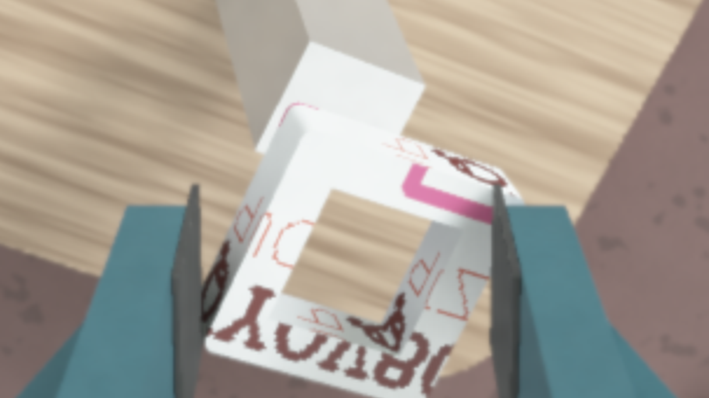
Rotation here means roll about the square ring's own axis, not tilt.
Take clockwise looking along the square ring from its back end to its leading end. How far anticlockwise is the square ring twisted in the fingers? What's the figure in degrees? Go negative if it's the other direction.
-26
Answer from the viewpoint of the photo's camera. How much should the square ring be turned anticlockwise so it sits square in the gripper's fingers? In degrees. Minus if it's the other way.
26
